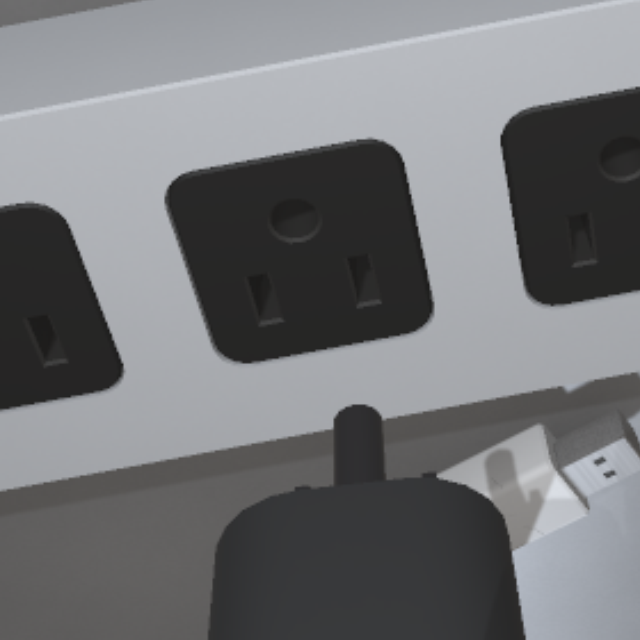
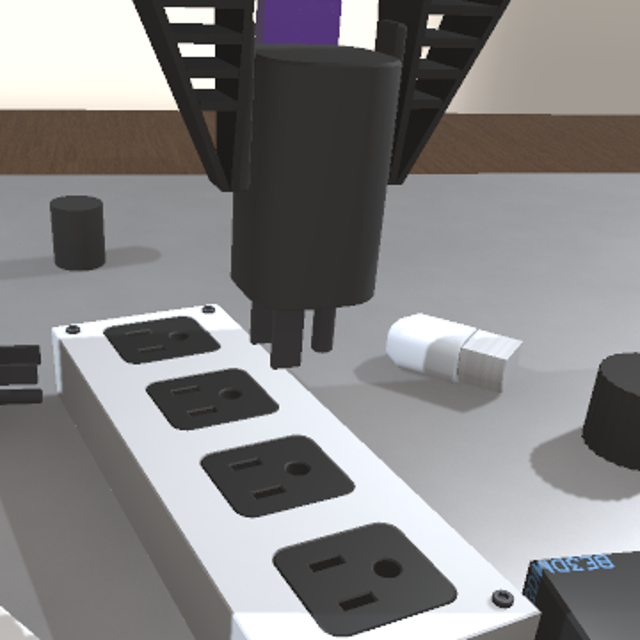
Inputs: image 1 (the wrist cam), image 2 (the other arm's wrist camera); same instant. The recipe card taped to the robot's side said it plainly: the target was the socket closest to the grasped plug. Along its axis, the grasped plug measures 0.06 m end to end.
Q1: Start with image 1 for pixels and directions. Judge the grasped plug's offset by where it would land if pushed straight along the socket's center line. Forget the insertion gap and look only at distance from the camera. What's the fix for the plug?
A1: Move it away from the camera.
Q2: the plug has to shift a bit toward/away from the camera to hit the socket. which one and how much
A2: away, 1.2 mm
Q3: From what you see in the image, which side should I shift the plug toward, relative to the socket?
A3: The left
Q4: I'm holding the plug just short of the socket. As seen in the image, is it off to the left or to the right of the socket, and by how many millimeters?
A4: To the right, 5.7 mm
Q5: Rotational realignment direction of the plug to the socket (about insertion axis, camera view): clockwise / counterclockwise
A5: counterclockwise
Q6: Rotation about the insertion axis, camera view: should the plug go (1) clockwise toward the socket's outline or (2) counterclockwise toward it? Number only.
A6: 2
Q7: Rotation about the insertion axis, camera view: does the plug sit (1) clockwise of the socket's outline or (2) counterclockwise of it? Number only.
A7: 1
